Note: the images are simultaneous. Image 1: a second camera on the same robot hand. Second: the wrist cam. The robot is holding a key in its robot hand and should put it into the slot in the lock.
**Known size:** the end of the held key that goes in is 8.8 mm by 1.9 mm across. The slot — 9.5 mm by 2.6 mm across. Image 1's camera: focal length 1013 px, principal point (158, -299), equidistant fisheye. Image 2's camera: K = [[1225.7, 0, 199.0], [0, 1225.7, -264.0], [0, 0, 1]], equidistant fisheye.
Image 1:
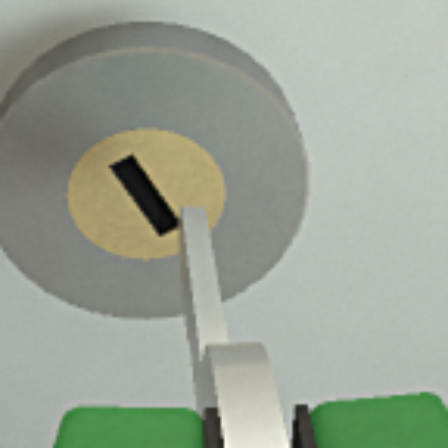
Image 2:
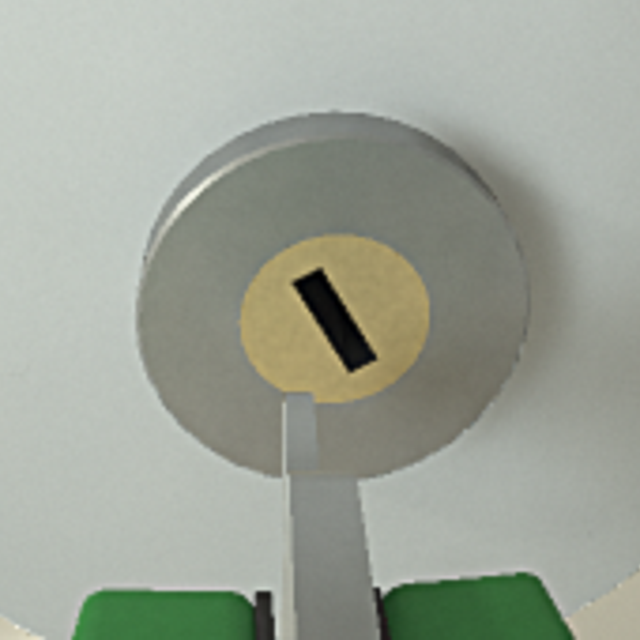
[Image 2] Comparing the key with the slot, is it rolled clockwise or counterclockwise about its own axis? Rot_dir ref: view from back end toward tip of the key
clockwise
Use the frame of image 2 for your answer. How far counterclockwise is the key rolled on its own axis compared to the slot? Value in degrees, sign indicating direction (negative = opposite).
-30.1
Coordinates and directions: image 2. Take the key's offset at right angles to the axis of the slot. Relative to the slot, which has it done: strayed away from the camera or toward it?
away
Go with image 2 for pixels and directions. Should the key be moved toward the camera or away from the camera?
toward the camera
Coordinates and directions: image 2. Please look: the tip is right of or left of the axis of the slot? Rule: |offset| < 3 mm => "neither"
left
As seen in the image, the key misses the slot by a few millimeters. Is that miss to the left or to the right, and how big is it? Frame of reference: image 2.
To the left, 3.7 mm
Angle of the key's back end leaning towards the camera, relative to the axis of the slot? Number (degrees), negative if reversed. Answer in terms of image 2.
0.7
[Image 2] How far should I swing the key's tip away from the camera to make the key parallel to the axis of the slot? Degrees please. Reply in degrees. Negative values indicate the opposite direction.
-0.7
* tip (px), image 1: (189, 230)
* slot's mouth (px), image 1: (146, 196)
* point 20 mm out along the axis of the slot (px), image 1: (152, 324)
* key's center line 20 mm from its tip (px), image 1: (211, 385)
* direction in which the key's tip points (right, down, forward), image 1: [-0.05, -0.07, 1.00]
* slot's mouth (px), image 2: (335, 321)
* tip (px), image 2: (296, 407)
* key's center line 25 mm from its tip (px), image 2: (307, 613)
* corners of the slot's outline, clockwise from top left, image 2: (290, 282), (320, 266), (378, 358), (349, 374)
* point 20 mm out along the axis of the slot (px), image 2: (358, 445)
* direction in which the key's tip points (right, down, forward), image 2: [0.05, 0.07, 1.00]
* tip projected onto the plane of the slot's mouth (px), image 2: (290, 349)
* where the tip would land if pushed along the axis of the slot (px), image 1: (183, 174)
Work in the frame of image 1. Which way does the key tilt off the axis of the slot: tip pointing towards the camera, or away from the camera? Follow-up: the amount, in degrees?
towards, 0.7 degrees
